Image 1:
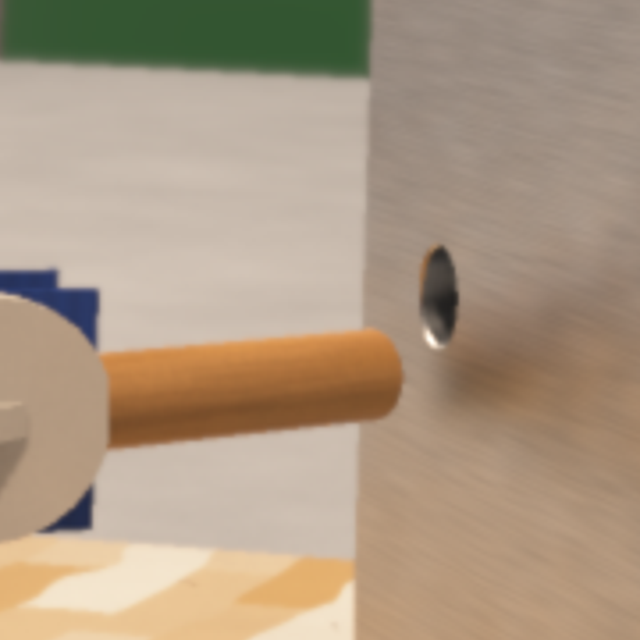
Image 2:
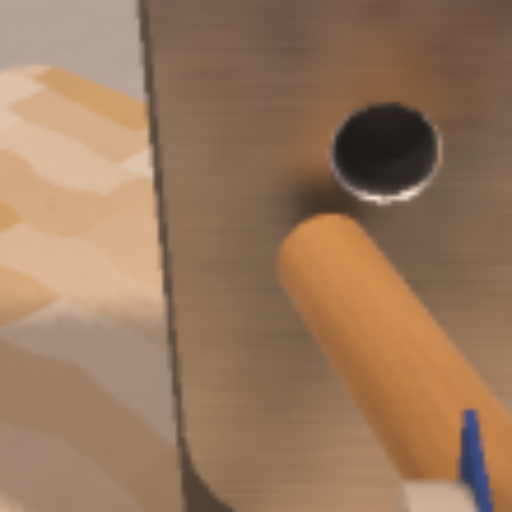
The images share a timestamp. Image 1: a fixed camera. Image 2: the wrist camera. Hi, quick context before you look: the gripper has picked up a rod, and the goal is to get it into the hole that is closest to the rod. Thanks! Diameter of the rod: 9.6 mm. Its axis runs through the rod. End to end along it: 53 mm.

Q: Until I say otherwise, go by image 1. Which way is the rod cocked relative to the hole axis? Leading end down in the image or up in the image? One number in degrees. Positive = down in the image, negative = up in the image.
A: -2
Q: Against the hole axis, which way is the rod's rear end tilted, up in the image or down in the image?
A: down
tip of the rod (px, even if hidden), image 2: [320, 254]
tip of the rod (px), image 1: [376, 374]
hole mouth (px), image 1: [438, 296]
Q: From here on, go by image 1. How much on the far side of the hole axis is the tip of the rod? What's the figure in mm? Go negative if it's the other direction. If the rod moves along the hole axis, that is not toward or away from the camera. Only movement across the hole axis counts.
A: 8
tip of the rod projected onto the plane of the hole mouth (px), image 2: [320, 231]
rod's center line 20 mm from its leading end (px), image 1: [228, 389]
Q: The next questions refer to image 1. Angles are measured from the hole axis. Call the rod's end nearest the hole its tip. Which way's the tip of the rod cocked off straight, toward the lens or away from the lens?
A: Away
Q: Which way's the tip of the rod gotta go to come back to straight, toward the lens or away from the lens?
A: Toward
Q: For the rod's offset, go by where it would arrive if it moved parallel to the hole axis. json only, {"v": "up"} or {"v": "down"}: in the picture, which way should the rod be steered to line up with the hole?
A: {"v": "up"}
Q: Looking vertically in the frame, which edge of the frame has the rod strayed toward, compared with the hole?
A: The bottom edge
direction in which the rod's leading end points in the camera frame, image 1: [0.64, 0.01, 0.77]
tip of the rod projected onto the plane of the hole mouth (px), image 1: [413, 372]
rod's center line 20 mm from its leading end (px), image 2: [405, 375]
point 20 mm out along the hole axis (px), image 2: [397, 271]
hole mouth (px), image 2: [385, 153]
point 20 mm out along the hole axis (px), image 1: [254, 303]
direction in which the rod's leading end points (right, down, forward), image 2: [-0.36, -0.46, 0.81]
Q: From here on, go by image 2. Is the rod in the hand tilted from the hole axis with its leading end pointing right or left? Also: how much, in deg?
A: 21 degrees left
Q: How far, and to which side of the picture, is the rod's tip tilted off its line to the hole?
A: 21° to the left
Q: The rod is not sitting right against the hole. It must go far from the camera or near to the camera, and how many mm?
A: Near to the camera, by 9 mm.
